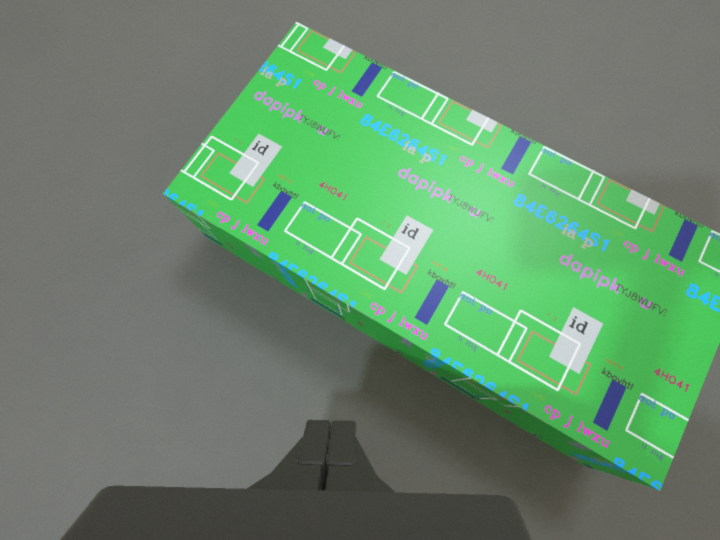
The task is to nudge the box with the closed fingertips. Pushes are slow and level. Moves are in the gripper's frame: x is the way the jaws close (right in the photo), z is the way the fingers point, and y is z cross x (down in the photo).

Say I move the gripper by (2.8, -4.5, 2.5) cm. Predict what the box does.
It slides along with almost no turn.

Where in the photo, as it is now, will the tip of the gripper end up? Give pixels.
(422, 269)

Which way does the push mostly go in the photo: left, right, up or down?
up

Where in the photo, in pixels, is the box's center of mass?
(440, 244)
